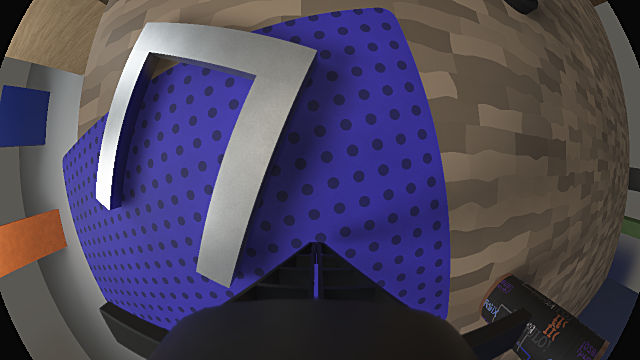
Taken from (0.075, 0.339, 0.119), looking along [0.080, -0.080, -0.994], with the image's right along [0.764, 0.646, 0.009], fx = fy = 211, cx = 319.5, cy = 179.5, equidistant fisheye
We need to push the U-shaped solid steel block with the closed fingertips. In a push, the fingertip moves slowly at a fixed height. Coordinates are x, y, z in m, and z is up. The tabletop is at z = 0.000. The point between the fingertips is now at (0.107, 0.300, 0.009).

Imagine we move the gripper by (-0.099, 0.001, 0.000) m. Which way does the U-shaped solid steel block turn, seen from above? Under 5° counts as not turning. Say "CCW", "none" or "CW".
none
